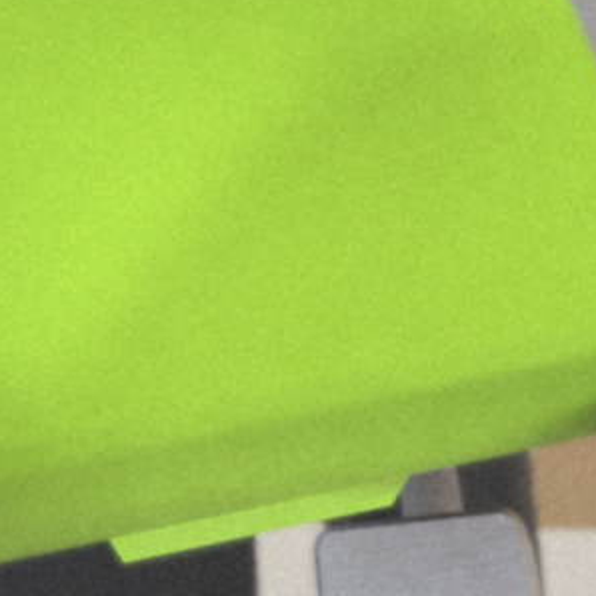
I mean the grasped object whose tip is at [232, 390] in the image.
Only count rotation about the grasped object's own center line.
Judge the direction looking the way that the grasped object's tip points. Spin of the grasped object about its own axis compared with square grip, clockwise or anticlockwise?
anticlockwise
